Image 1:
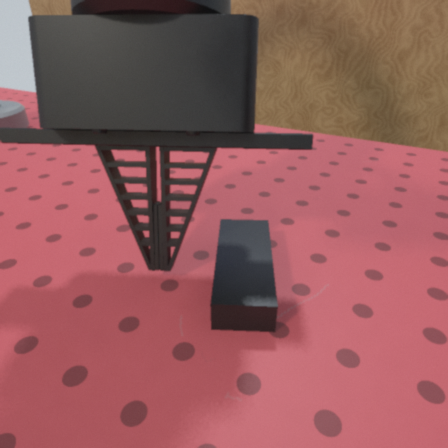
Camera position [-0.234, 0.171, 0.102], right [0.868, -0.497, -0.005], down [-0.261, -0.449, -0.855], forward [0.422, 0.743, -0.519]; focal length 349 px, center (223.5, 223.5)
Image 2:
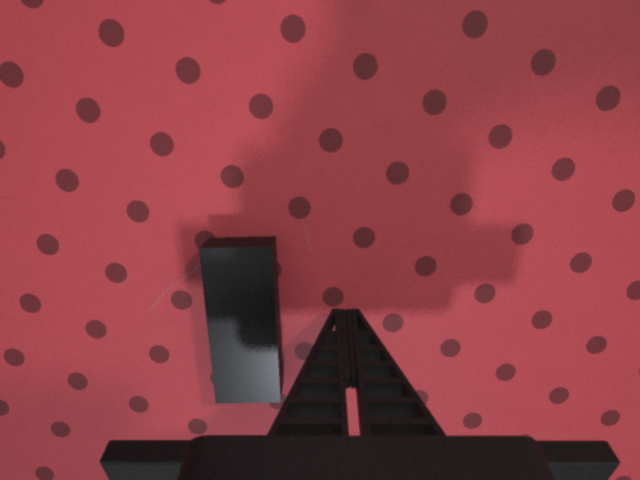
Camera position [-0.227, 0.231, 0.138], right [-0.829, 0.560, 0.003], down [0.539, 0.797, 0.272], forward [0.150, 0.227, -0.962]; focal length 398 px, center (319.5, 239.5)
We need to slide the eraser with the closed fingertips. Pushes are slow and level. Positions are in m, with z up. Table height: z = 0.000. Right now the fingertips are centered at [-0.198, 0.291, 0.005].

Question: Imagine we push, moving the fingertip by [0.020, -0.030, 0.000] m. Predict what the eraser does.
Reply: It slides, and turns counterclockwise by about 30° (seen from above).

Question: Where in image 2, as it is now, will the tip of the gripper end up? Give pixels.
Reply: [253, 279]
